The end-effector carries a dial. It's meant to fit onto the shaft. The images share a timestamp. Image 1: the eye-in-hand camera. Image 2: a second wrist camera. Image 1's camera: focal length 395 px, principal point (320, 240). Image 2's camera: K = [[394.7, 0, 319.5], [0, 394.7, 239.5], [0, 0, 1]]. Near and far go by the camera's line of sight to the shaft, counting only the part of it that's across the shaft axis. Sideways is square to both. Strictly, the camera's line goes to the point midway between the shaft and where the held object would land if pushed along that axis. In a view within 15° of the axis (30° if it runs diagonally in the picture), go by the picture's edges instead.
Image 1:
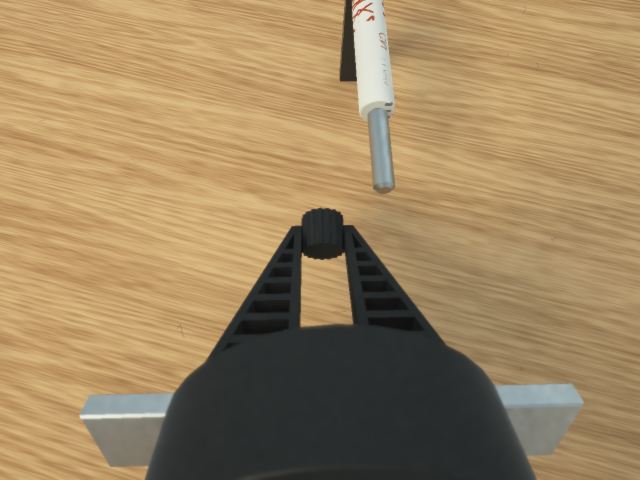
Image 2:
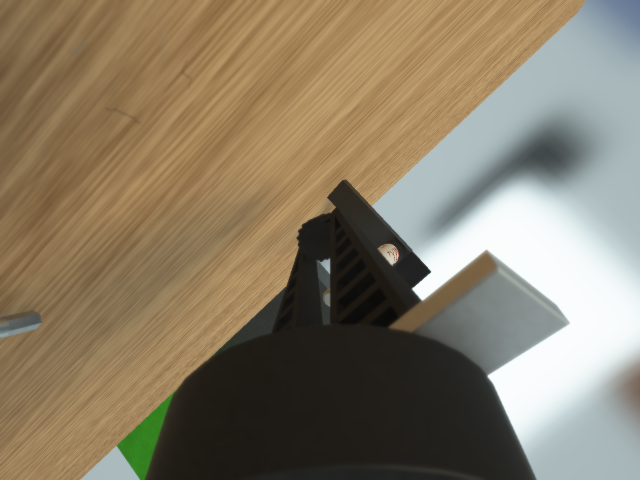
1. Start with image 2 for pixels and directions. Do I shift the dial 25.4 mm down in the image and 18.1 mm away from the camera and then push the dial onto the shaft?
Not yet. Swing the dial's rear end 4 deg up in the image, pivoting on its leading end. Then make that move, and slide it straight on.
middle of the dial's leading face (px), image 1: (322, 217)
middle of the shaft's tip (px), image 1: (384, 190)
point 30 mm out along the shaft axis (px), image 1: (391, 266)
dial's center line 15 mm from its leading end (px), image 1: (323, 250)
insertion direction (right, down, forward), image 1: [-0.02, -0.93, 0.36]
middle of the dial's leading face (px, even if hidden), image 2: (330, 232)
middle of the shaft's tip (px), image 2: (329, 299)
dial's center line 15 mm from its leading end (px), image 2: (317, 240)
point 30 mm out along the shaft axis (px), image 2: (298, 322)
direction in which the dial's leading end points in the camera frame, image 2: [0.38, -0.22, 0.90]
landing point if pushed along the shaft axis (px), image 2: (331, 232)
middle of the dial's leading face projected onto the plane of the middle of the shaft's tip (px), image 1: (322, 214)
